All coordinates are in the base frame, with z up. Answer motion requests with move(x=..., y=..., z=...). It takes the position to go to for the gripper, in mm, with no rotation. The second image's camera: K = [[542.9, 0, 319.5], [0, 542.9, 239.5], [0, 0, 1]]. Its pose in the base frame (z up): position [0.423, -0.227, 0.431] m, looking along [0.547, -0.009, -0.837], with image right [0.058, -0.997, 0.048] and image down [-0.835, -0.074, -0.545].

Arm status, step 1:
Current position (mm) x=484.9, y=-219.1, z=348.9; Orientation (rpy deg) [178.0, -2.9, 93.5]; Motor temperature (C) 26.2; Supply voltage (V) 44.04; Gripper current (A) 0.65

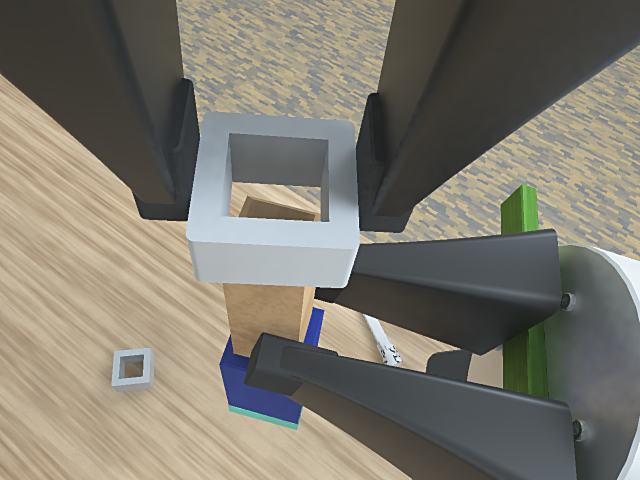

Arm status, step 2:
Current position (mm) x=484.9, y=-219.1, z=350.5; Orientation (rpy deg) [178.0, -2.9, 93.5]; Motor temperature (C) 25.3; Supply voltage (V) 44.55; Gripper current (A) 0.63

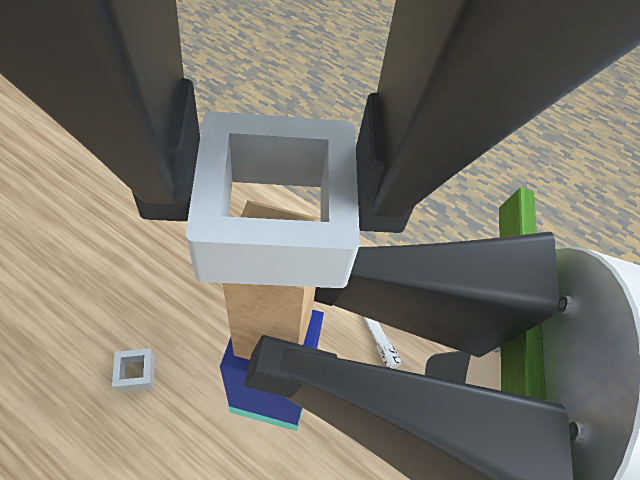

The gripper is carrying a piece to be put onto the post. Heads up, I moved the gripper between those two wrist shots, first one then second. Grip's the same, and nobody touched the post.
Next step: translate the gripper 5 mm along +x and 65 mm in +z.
move(x=489.9, y=-219.1, z=415.5)
